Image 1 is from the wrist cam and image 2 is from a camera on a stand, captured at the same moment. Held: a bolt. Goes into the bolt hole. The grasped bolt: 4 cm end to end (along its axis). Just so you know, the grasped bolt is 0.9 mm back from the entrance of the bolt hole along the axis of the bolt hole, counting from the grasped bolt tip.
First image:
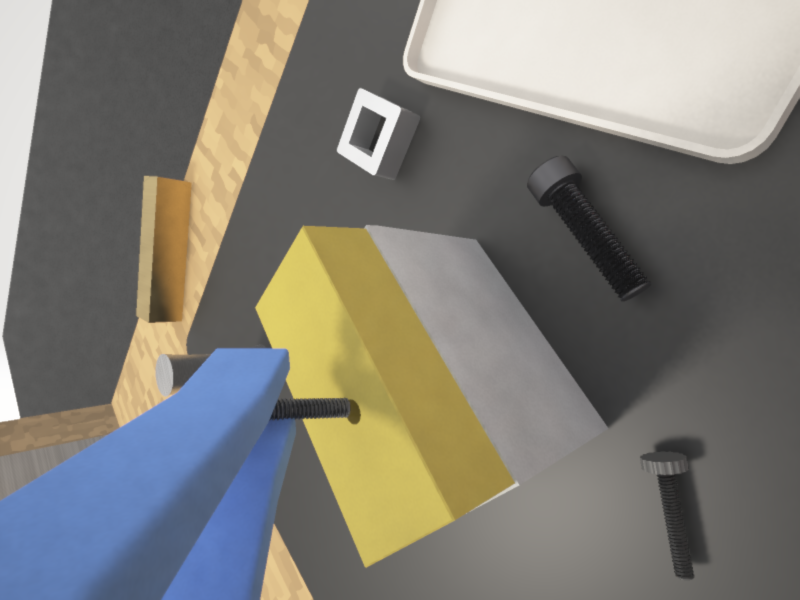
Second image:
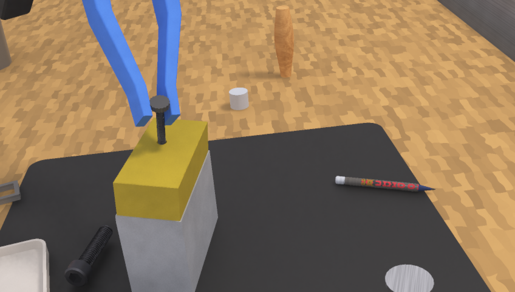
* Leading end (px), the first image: (346, 407)
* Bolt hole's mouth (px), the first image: (352, 411)
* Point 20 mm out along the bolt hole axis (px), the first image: (293, 429)
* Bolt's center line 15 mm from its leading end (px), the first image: (297, 408)
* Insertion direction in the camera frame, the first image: [0.72, -0.07, 0.69]
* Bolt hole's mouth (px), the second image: (161, 141)
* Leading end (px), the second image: (161, 142)
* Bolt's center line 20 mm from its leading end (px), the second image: (160, 122)
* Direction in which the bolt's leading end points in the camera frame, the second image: [-0.07, 0.70, 0.71]
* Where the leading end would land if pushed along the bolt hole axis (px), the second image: (161, 143)
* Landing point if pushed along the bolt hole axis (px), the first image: (348, 407)
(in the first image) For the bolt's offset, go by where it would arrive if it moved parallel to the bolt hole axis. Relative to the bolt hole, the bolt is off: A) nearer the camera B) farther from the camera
B
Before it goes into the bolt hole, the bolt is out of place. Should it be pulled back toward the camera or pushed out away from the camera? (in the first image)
Pulled back
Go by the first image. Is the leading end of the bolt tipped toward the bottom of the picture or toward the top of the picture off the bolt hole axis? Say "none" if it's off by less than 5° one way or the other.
Down
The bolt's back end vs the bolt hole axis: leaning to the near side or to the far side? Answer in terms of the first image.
Far side
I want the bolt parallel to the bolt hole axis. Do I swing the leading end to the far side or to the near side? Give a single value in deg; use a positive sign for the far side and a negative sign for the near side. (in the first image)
+9.9
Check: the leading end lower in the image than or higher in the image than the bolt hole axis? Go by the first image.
Higher
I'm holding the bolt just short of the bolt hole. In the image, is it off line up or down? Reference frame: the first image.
up
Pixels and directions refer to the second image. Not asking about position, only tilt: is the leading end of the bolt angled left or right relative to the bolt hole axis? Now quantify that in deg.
0.4° left
